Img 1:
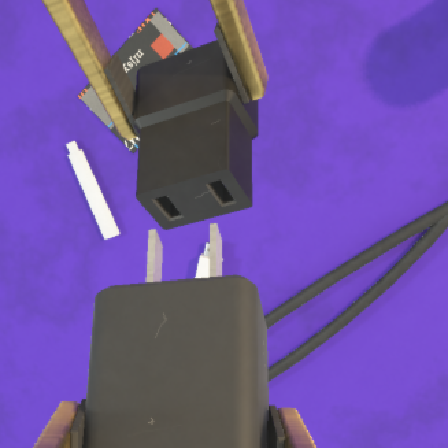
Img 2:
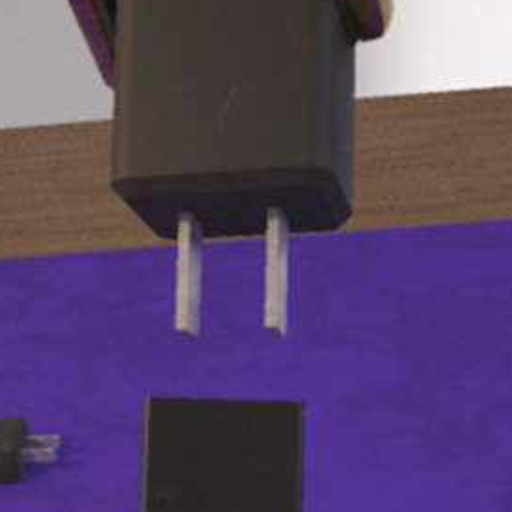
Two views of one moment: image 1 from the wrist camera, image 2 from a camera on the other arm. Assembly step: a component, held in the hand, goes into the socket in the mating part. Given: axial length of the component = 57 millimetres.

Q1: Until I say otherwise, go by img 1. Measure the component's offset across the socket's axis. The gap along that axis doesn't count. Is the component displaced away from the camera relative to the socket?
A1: No

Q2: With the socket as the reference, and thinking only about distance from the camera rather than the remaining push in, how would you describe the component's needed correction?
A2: Further from the camera

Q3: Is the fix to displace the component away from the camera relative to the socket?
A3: Yes

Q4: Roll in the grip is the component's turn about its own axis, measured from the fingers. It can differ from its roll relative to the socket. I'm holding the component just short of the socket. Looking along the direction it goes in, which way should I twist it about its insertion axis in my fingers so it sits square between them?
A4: Clockwise

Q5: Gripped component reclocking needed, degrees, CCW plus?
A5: -13°

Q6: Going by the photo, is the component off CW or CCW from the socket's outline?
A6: It's off 15° CW.

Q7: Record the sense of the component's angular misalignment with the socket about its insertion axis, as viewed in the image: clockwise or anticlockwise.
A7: clockwise

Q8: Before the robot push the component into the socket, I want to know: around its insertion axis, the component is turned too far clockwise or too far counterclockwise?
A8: Too far clockwise

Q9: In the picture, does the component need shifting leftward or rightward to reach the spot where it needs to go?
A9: It needs shifting rightward.

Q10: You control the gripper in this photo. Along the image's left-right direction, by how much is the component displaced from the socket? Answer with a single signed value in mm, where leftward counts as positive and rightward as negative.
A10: +2 mm

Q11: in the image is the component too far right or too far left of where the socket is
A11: too far left
